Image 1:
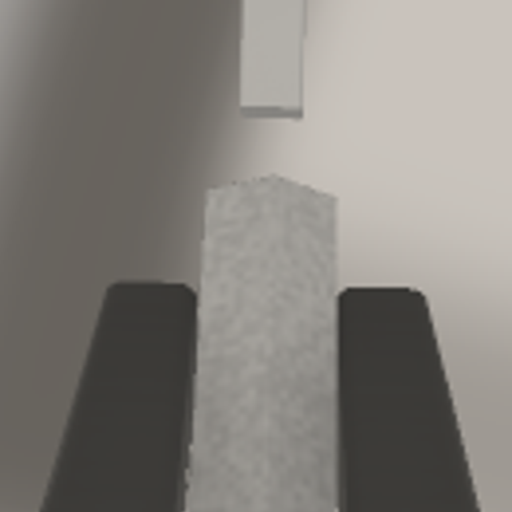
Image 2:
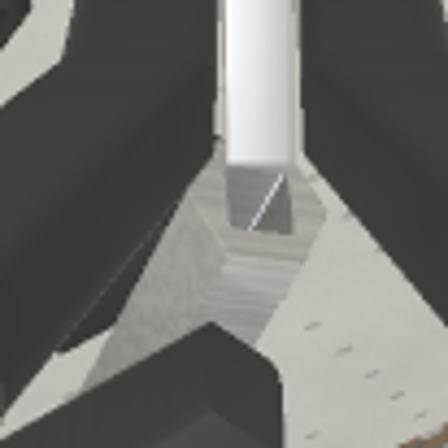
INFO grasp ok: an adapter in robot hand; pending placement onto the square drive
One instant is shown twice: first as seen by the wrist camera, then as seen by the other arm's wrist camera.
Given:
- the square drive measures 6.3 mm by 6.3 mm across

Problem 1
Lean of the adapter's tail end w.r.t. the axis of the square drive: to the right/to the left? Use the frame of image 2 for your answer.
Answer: left
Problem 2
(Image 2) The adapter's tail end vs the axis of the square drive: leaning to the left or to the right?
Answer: left
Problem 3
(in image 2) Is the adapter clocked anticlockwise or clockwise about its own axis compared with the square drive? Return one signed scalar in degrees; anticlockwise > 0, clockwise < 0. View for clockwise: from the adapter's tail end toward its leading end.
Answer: -6
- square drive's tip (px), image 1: (271, 113)
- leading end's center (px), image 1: (269, 209)
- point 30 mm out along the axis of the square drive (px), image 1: (264, 415)
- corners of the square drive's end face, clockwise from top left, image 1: (239, 106), (302, 107), (302, 119), (242, 118)
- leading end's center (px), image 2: (259, 200)
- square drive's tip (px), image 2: (258, 133)
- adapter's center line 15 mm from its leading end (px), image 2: (207, 289)
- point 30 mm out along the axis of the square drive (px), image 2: (259, 324)
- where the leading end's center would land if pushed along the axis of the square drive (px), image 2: (258, 133)
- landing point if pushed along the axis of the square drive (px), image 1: (271, 113)
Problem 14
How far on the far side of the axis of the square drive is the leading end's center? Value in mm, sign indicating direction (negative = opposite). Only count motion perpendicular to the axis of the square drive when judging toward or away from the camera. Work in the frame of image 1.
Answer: 0
